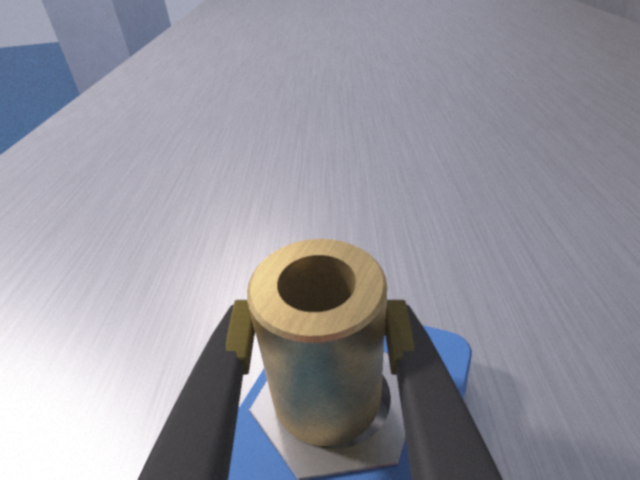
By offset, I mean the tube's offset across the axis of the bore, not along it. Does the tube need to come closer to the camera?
Yes.
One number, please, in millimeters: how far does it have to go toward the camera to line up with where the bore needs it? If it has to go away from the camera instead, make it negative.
+1.0 mm
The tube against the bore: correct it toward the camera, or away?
toward the camera
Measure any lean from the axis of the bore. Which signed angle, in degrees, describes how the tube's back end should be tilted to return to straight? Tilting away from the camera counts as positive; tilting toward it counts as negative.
+4°
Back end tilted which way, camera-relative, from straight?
Toward the camera.
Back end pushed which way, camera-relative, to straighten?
Away from the camera.
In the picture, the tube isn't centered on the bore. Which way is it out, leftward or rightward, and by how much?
Leftward, 3.1 mm
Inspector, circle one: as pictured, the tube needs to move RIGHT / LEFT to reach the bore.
Right
